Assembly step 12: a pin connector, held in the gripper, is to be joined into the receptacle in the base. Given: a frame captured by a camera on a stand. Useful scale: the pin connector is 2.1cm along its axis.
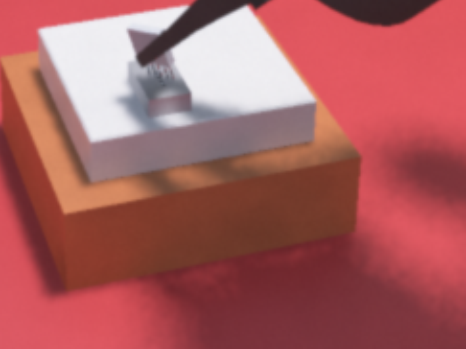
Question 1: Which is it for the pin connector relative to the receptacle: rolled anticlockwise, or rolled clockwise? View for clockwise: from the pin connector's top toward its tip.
Anticlockwise

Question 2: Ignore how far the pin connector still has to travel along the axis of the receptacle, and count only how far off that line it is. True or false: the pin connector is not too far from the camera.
True

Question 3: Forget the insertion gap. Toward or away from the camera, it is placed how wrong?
Too much toward the camera
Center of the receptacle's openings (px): (159, 76)
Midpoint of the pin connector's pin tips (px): (161, 75)
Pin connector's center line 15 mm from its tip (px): (149, 41)
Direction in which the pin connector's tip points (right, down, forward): [0.27, 0.83, 0.48]
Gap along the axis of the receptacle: 2.6 mm
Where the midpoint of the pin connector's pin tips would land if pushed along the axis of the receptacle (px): (161, 82)
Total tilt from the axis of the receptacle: 17 degrees
